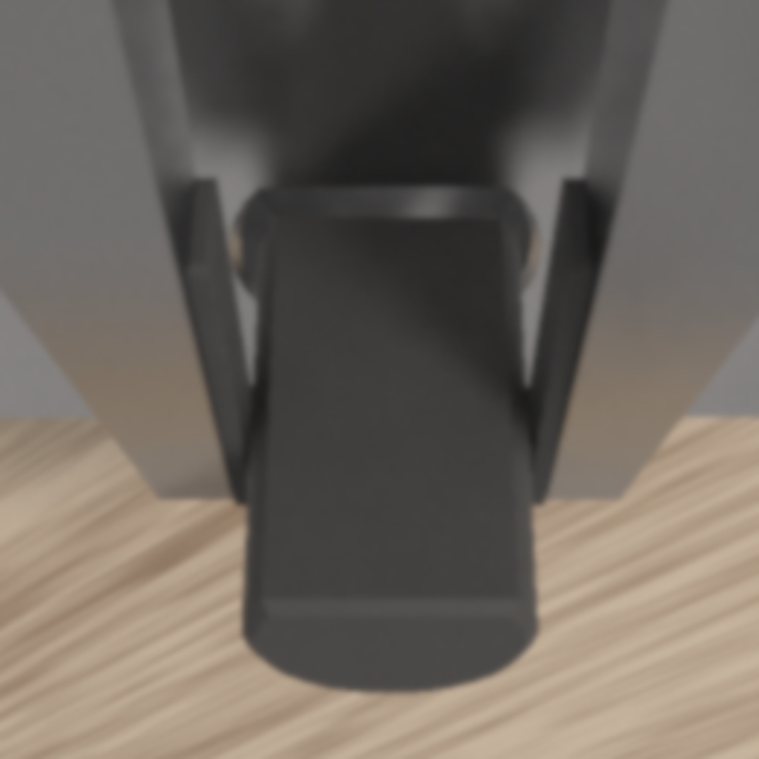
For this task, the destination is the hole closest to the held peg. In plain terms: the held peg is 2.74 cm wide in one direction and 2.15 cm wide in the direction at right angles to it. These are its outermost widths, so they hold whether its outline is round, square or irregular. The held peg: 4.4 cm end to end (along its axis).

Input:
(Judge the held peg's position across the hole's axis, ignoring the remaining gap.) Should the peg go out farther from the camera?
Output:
Yes
